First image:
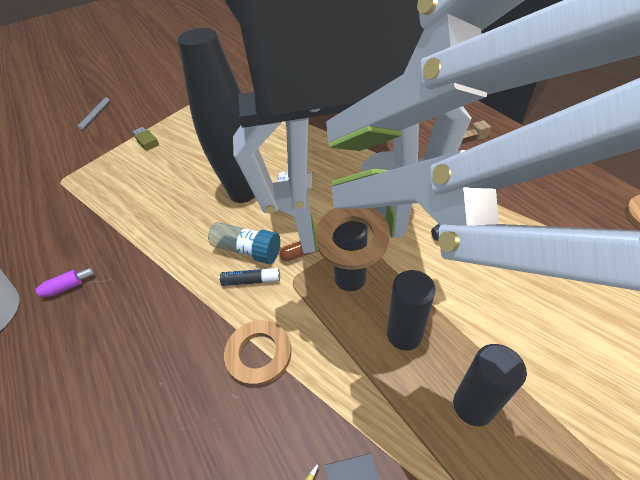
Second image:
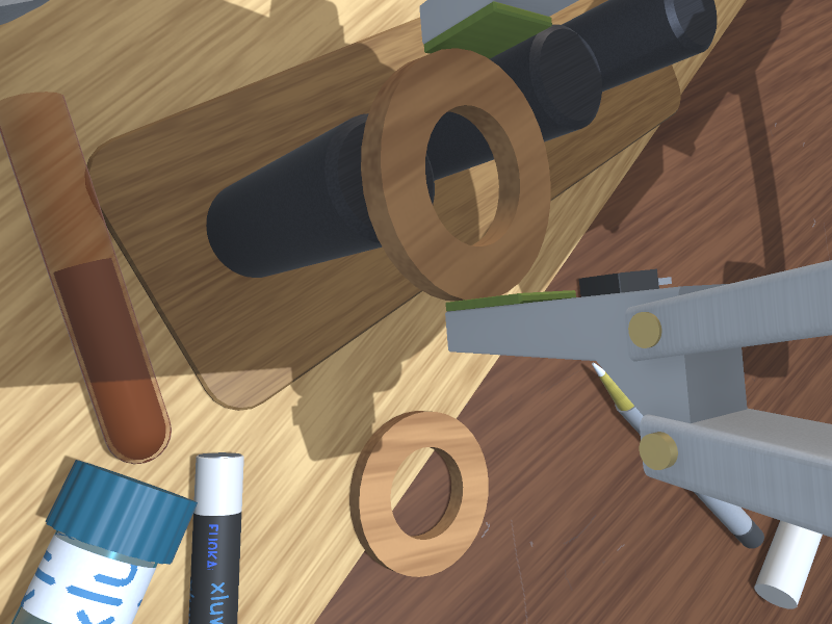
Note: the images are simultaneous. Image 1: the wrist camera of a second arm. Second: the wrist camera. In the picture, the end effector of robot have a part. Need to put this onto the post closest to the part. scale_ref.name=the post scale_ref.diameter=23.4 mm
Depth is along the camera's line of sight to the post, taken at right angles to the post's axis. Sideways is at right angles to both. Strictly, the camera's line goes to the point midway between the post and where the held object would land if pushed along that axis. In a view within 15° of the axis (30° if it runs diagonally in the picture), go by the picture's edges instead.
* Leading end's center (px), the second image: x=454, y=180
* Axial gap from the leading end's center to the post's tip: 0.30 cm
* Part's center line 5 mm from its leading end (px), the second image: x=474, y=176

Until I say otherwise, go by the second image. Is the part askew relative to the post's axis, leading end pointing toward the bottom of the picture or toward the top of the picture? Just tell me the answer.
Up

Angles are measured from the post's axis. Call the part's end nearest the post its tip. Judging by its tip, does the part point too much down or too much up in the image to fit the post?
up
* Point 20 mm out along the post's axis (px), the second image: x=460, y=148
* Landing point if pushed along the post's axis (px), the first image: x=352, y=241
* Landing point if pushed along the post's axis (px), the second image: x=444, y=184
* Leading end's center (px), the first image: x=352, y=237

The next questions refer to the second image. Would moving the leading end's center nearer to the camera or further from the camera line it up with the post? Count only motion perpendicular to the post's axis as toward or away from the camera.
Nearer

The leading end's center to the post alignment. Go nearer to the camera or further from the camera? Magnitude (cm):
Nearer, 1.18 cm

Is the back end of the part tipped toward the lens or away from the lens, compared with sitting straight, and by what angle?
Away from the lens, 5°
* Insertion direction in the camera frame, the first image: [0.07, 0.64, 0.76]
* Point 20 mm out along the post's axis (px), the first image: x=348, y=203
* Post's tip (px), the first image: x=349, y=225
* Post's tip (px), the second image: x=387, y=176

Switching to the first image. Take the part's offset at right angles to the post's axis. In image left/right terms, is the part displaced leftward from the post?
No
